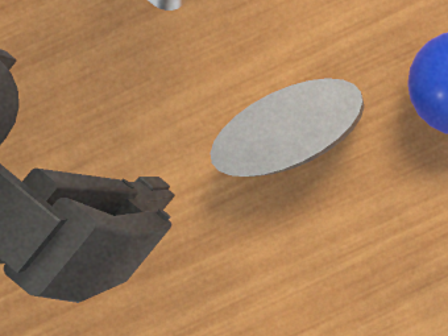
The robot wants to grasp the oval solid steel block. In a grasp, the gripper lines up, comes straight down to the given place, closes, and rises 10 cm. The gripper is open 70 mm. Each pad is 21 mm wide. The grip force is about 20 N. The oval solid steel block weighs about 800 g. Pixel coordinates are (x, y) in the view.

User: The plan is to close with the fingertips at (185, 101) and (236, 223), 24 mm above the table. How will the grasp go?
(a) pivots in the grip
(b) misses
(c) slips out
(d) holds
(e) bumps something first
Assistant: c
